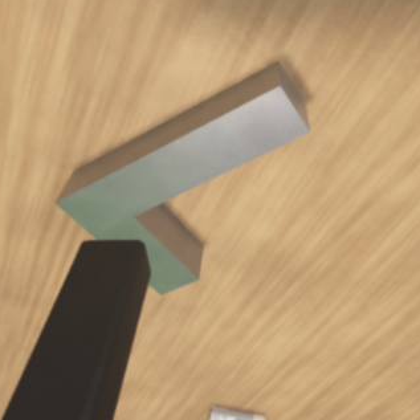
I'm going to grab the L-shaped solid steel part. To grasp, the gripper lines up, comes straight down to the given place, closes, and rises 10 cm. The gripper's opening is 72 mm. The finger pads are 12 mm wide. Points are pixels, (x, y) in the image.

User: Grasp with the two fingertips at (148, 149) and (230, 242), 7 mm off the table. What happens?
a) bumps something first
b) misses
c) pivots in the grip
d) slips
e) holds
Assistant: a
